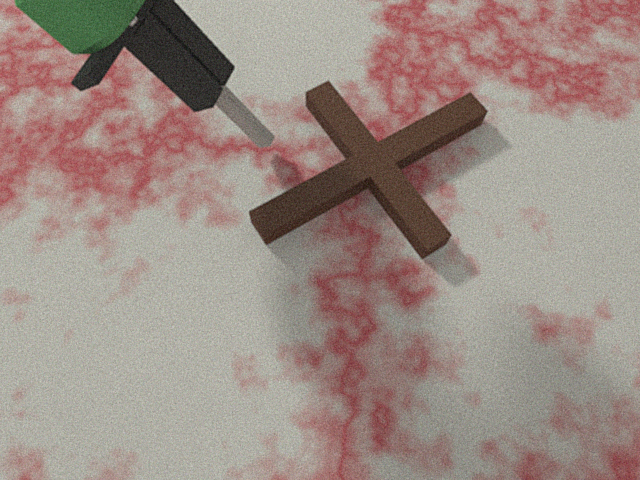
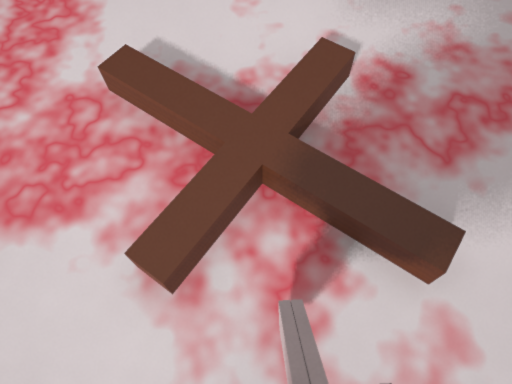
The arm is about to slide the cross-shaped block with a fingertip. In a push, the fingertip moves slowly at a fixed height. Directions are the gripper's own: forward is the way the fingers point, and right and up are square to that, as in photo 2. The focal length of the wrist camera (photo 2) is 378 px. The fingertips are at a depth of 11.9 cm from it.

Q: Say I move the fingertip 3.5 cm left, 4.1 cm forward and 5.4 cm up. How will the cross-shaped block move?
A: It slides, and turns clockwise by about 30° (seen from above).
